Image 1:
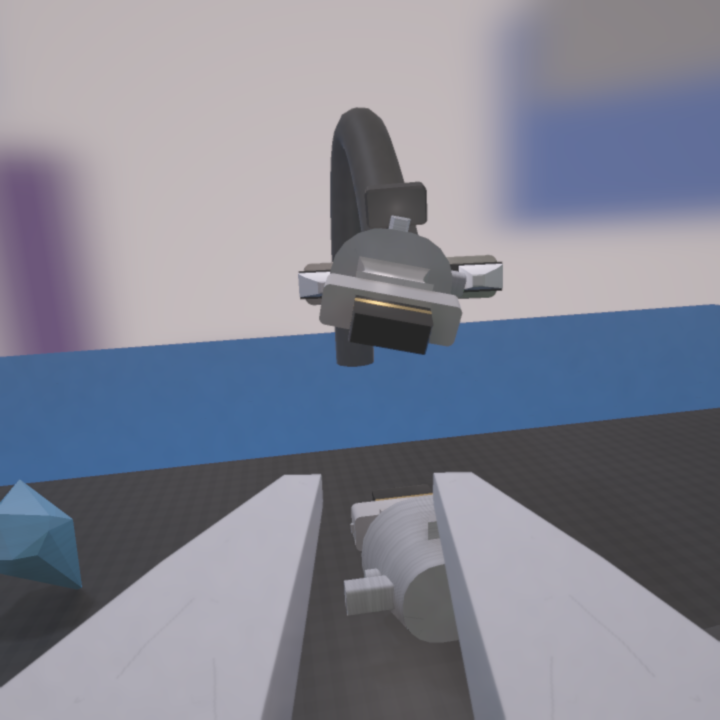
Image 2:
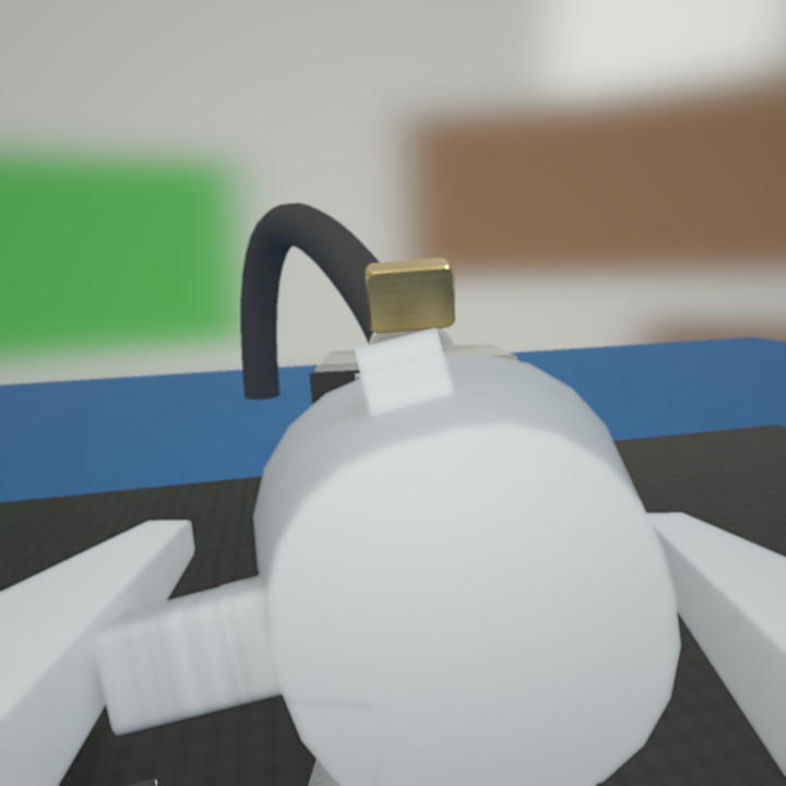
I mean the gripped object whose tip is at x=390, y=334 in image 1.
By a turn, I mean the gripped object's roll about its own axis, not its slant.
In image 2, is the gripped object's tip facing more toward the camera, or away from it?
Away
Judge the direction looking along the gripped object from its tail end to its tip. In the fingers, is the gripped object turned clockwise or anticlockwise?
Anticlockwise
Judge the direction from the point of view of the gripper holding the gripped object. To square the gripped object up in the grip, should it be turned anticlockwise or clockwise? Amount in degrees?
Clockwise, 13.5°
